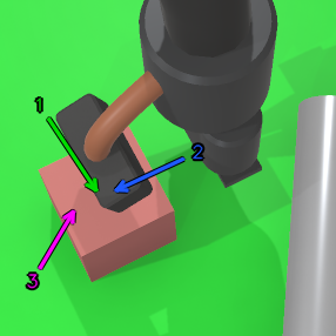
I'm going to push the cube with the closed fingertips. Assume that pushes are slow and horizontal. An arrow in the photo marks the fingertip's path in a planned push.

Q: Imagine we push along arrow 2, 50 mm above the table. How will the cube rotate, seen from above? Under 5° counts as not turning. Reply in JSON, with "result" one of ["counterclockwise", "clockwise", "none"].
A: {"result": "none"}
